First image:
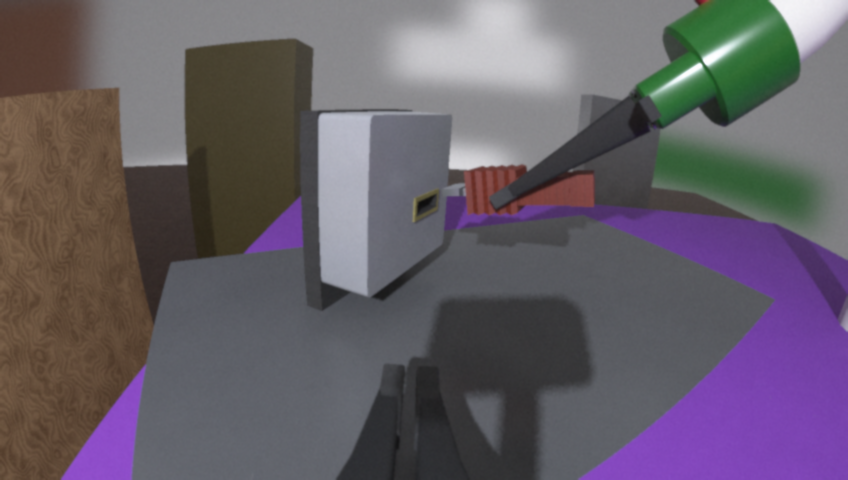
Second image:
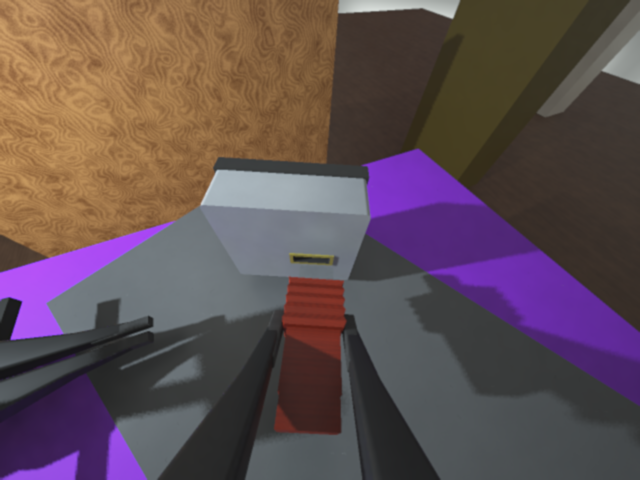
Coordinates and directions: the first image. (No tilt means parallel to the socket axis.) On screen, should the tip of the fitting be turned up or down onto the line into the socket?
up
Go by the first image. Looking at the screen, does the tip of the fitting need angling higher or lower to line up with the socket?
Higher
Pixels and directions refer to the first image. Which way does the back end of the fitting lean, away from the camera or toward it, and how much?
Toward the camera, 3 degrees.
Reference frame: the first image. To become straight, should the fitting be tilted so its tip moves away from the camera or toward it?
It should be tilted so its tip moves toward the camera.
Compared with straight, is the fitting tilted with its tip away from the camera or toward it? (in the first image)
It's tilted with its tip away from the camera.
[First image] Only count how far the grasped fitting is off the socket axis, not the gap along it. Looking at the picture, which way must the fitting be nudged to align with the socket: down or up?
Down
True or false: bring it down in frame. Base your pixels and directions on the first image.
True
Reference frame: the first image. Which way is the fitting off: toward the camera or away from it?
Away from the camera, 1.7 mm.
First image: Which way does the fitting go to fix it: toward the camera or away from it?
Toward the camera, 1.7 mm.
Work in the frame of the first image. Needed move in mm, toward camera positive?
1.7 mm
